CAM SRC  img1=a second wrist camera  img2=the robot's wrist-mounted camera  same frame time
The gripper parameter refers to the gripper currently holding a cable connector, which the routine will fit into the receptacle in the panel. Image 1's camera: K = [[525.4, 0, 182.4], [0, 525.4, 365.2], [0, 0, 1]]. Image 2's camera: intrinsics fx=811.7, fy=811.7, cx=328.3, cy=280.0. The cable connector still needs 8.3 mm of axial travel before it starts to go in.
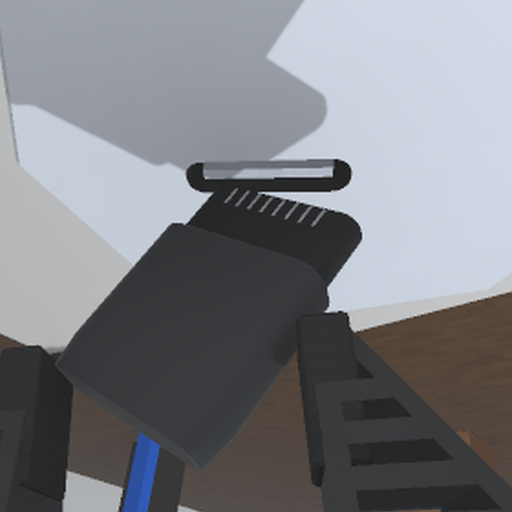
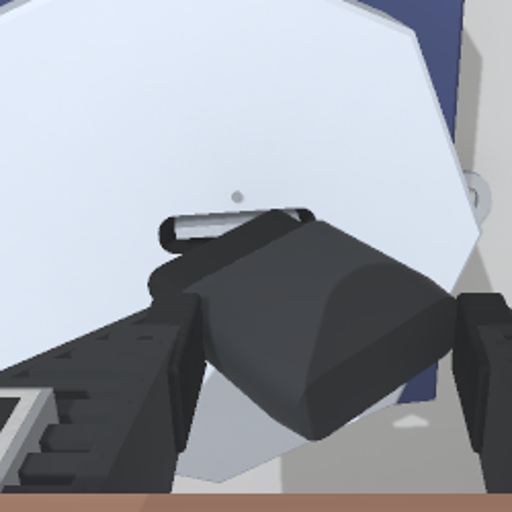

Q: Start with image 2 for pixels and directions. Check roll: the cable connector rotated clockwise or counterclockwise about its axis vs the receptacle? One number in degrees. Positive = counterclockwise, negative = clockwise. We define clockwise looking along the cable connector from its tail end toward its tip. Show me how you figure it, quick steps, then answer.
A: Across its tip, its midline runs from (148, 291) to (285, 219)
Matched to the receptacle, that would run from (145, 276) to (286, 233)
So it's rolled about 11° counterclockwise
Answer: 11
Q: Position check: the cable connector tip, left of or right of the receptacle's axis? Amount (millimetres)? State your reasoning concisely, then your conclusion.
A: Tip at (220, 253), receptacle at (238, 230)
Gap along the axis ≈ 8.3 mm
Pushed straight in, it lands at (216, 234)
Its miss has a component of 22.2 px left
Scale that way ≈ 5.57 px/mm
Offset = 22.2 / 5.57 = 4.0 mm
Answer: Left, 4.0 mm
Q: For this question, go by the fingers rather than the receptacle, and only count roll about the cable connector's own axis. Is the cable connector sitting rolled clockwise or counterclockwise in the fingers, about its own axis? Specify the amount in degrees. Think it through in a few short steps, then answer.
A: Across its tip, its midline runs from (148, 291) to (285, 219)
Square in the fingers, that would run from (145, 277) to (286, 232)
So it's rolled about 10° counterclockwise
Answer: Counterclockwise, 10 deg
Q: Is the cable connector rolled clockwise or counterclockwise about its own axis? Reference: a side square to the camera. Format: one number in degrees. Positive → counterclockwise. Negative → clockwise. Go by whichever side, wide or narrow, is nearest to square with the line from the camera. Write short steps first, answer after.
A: Across its tip, its midline runs from (148, 291) to (285, 219)
Square to the camera, that would run from (173, 321) to (266, 187)
So it's rolled about 34° clockwise
Answer: -34
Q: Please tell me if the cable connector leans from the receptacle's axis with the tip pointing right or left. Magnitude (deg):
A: Left, 27 deg
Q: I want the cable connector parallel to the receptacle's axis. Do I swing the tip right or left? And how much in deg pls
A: Right, 27 deg
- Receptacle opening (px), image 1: (265, 177)
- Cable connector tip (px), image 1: (284, 213)
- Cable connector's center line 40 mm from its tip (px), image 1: (134, 401)
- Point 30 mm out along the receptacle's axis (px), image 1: (244, 328)
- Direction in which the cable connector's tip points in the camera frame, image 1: [0.60, -0.76, 0.25]
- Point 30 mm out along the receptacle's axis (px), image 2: (256, 309)
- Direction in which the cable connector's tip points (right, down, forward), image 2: [-0.61, -0.38, 0.69]
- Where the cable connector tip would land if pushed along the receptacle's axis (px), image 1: (288, 174)
